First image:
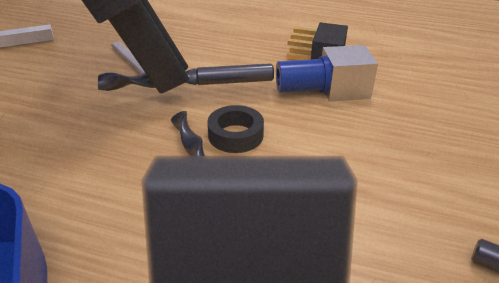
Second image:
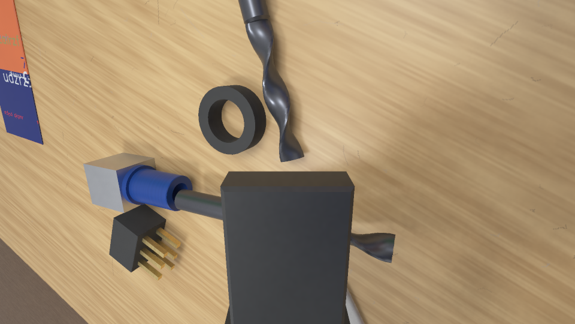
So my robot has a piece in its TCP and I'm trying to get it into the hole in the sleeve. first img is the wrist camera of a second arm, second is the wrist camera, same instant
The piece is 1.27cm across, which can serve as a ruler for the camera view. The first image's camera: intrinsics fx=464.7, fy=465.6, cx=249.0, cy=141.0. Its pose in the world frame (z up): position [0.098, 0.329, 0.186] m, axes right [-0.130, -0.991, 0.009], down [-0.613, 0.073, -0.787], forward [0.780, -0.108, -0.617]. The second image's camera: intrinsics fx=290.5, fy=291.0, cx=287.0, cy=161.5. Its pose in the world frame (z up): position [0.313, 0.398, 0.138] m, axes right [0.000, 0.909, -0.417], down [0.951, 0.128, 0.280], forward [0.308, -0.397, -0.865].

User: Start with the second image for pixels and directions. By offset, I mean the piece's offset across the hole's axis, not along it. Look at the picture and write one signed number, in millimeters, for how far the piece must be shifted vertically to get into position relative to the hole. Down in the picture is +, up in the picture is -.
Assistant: -3.2 mm
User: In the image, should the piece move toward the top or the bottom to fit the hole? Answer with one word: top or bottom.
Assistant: top
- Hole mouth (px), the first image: x=278, y=77
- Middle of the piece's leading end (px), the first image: x=273, y=72
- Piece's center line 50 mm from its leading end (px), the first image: x=203, y=76
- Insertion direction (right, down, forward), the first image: [0.99, -0.07, 0.11]
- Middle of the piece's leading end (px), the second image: x=180, y=198
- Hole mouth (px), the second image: x=180, y=193
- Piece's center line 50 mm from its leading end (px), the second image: x=251, y=215
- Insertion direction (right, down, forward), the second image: [-0.91, -0.13, 0.40]
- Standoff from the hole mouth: 3.7 mm
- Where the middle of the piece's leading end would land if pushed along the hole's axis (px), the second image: x=176, y=197
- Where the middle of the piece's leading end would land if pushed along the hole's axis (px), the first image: x=278, y=71
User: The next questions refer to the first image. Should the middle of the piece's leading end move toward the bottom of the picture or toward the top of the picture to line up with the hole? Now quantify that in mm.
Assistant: Down, 3.8 mm
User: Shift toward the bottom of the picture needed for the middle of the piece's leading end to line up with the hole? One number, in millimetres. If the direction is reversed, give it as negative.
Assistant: 3.8
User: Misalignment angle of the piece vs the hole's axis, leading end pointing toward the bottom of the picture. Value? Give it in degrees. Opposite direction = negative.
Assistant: 0
